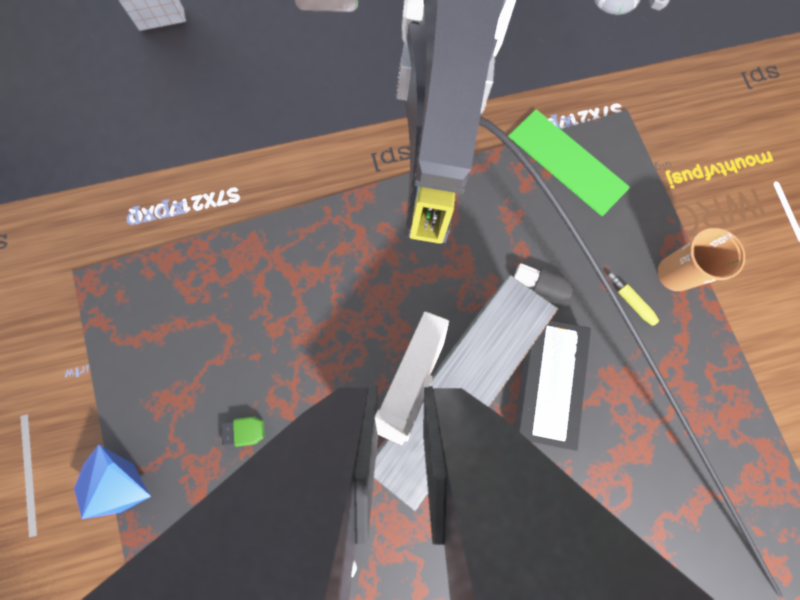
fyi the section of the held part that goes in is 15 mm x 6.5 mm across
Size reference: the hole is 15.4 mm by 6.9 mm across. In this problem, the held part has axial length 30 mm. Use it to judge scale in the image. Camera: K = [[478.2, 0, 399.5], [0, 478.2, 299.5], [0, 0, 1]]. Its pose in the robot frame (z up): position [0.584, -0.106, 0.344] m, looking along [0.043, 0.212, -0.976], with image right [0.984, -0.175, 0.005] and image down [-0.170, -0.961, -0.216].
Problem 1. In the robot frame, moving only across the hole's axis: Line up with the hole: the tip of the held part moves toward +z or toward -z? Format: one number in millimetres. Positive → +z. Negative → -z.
+1
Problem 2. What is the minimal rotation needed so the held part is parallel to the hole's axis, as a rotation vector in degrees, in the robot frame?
[3, 3, 15]
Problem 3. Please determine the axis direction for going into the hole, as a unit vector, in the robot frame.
[0.30, 0.93, -0.22]
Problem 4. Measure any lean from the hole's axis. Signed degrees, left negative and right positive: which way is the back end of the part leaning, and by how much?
-16°
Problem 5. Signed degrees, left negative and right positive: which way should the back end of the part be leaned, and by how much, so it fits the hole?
+16°
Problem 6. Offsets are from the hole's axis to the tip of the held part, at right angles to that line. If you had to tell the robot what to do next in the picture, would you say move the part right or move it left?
I'd say move it left.
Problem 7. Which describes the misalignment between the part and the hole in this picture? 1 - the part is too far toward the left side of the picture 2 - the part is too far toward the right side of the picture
2
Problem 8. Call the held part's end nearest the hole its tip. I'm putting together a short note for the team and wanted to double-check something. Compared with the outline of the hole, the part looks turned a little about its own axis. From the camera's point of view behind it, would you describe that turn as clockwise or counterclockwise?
Counterclockwise
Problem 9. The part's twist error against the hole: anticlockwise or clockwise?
The twist error is anticlockwise.
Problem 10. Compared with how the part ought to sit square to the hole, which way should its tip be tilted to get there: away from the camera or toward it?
Toward it
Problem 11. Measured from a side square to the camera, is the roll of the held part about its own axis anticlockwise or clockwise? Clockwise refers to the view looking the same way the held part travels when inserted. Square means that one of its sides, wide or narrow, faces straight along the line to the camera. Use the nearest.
anticlockwise
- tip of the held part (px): (434, 327)
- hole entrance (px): (430, 223)
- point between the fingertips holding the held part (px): (400, 411)
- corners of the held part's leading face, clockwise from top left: (425, 310), (448, 320), (443, 343), (421, 334)
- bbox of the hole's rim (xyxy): [415, 206, 446, 239]
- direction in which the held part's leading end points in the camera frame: [0.40, -0.81, 0.43]
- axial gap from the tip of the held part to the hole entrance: 32 mm
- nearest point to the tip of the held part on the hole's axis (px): (417, 323)
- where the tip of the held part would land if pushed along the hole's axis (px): (445, 228)
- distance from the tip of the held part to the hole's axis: 5 mm
